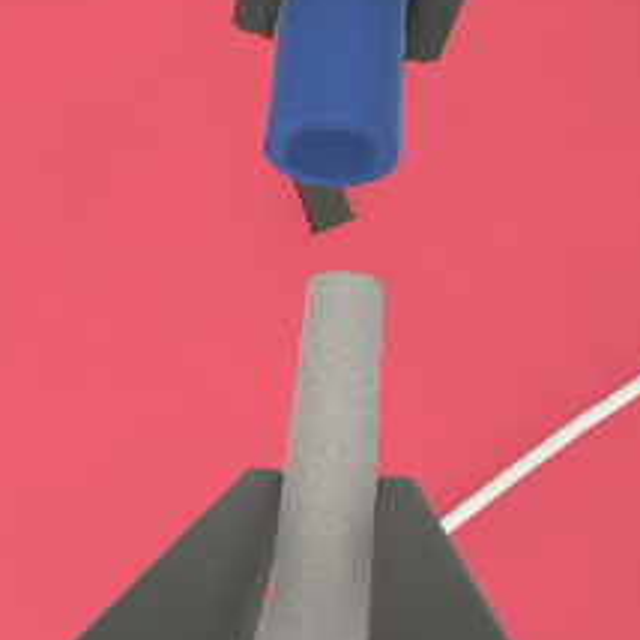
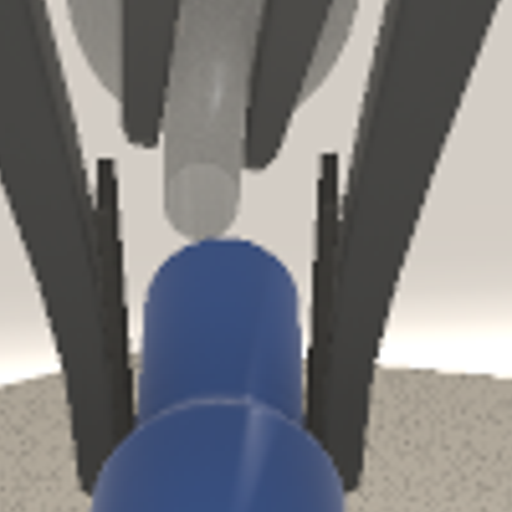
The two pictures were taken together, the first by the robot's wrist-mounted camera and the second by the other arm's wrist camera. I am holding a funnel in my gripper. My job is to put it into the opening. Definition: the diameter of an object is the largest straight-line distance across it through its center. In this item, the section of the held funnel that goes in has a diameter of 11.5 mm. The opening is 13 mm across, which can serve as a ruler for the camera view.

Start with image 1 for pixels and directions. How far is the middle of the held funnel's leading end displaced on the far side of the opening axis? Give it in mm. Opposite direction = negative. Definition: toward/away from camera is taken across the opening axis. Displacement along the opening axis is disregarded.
-1
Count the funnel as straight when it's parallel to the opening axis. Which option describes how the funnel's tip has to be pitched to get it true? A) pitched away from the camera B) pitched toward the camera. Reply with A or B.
A
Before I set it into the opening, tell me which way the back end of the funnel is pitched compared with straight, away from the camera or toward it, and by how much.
Away from the camera by 3°
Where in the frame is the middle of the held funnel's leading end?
(345, 286)
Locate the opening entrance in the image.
(331, 155)
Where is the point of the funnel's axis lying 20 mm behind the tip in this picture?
(332, 445)
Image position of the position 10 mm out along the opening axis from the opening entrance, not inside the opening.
(325, 222)
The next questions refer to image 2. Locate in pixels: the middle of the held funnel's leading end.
(201, 202)
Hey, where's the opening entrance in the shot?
(221, 311)
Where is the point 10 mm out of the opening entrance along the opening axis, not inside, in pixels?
(222, 262)
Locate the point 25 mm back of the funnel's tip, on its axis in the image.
(206, 107)
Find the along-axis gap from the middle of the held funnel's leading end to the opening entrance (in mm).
19
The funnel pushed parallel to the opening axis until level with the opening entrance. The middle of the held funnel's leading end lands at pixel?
(198, 295)
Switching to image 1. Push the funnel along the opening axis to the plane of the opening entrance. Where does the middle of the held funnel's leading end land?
(354, 150)
